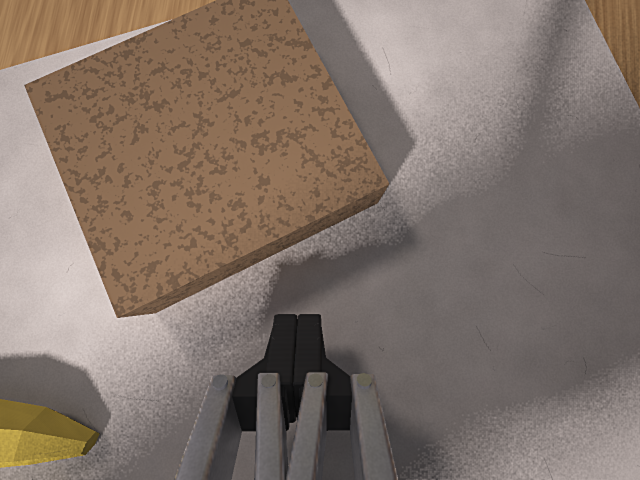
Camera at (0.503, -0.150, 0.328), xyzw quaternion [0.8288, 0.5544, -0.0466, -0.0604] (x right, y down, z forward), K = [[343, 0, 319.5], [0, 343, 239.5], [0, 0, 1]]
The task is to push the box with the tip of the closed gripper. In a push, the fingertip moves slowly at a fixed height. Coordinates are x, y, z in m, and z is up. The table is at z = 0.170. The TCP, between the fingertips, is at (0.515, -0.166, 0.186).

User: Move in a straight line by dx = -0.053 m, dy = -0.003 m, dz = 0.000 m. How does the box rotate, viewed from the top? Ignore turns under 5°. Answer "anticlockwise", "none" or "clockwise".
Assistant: none

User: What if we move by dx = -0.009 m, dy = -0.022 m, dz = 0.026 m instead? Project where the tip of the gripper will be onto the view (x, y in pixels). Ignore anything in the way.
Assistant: (221, 344)

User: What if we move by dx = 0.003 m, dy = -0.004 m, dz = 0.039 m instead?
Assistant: (279, 367)

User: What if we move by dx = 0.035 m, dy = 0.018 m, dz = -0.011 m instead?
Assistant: (370, 393)
